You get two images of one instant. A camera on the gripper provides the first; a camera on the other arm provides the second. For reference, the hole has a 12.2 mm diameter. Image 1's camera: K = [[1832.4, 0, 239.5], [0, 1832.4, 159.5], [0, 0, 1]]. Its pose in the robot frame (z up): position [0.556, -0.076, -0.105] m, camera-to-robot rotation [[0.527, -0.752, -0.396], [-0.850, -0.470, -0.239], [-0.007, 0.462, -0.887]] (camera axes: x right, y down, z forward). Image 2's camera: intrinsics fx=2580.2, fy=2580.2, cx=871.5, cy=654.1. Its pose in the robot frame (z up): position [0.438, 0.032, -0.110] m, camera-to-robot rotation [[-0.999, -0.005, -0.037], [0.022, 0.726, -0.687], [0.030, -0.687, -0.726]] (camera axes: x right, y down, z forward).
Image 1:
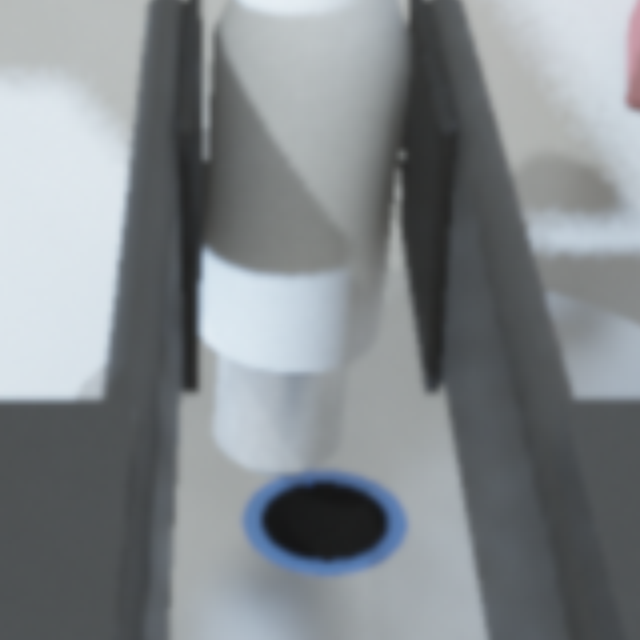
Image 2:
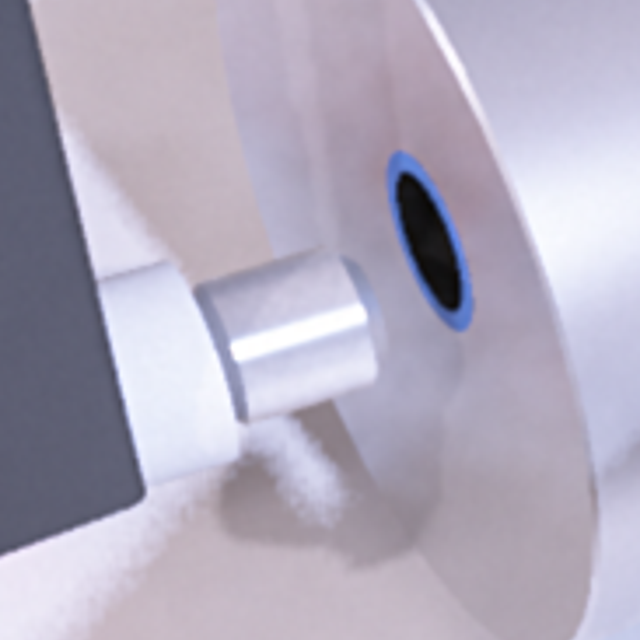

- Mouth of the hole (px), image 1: (324,520)
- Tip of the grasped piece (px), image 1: (276,448)
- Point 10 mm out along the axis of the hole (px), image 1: (327,433)
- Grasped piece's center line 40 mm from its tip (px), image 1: (311,51)
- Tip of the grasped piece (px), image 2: (367,309)
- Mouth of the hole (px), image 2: (429,242)
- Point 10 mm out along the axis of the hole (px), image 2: (317,281)
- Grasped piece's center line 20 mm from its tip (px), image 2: (124,384)
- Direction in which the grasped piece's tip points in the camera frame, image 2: [0.87, -0.34, 0.36]
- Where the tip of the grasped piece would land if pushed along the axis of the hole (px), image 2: (455,278)
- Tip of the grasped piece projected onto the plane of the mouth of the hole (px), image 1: (275,516)
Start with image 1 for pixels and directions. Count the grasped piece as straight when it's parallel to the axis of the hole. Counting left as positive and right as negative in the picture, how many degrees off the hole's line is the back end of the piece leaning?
-4°
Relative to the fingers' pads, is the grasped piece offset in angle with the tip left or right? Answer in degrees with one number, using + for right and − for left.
-4
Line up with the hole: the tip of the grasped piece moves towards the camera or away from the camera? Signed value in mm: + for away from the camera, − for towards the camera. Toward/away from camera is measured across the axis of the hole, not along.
-0.4
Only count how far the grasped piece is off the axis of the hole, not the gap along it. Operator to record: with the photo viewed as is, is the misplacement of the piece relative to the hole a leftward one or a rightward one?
Leftward
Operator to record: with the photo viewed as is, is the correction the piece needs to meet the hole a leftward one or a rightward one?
Rightward
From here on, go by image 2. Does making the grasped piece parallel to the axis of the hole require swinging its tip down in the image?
No
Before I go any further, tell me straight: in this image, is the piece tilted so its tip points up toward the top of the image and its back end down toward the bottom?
No
